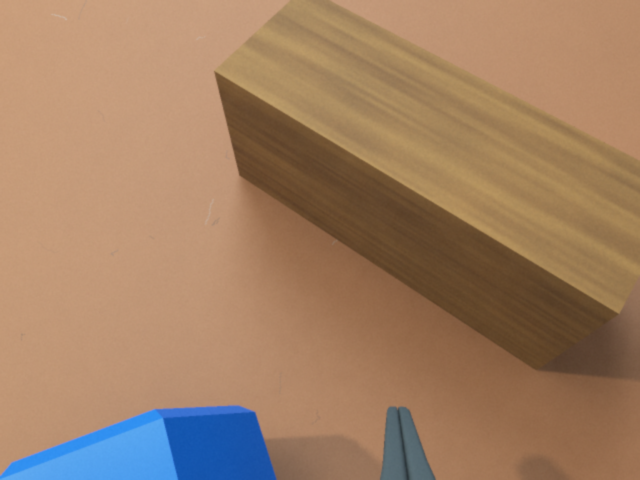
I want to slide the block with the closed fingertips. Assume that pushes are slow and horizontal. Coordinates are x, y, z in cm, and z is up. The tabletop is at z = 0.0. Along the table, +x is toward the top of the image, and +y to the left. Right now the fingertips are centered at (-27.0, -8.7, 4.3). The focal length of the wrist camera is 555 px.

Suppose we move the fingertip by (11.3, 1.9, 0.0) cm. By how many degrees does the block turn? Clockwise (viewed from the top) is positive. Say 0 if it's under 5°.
25

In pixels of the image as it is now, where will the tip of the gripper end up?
(314, 38)

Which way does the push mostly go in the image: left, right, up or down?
up

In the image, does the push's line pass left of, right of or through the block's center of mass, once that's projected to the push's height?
Left of it
